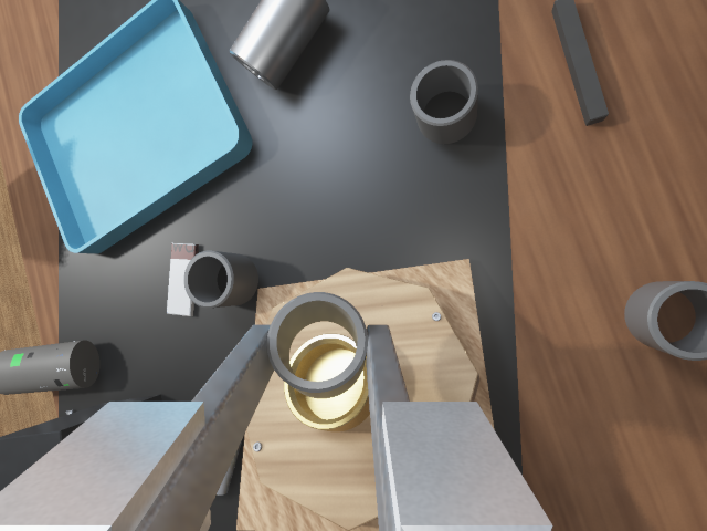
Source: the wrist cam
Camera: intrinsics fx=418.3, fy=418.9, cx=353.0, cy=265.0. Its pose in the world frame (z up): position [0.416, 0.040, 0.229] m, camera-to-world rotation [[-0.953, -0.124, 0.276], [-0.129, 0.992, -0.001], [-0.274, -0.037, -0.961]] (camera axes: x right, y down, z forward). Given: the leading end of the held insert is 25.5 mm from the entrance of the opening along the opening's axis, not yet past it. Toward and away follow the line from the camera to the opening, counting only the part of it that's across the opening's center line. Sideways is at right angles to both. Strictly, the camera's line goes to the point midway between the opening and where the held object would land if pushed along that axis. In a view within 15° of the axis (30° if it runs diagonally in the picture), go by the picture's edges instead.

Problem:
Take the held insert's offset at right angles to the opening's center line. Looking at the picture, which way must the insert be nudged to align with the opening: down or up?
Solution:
Down

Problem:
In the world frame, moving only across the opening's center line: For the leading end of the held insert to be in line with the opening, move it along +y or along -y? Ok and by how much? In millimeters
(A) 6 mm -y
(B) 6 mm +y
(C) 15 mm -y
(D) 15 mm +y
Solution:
B

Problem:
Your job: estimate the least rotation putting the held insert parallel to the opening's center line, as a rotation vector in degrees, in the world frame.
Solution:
[0, 17, 7]

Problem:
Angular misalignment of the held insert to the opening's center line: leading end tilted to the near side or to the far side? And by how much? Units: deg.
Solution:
17° to the far side

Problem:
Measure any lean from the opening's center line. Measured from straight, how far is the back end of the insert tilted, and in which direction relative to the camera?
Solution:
17°, toward the camera

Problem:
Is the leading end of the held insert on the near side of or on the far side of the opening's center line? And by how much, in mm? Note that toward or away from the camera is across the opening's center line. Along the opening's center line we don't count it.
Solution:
5 mm to the near side

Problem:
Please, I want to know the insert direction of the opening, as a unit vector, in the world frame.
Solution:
[-0.10, 0.36, -0.93]

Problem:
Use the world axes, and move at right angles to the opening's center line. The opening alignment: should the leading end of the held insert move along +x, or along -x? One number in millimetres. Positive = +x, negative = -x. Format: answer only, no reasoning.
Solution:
7
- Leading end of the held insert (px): [323, 354]
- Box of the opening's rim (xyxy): [292, 342, 362, 418]
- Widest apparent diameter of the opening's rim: 78 px
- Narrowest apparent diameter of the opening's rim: 69 px
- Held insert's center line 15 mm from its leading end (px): [320, 347]
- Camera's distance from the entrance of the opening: 18.7 cm
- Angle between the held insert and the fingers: 30°
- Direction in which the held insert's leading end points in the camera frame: [0.00, 0.36, 0.93]
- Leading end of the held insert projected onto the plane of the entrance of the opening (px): [344, 367]
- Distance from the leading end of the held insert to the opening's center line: 9 mm
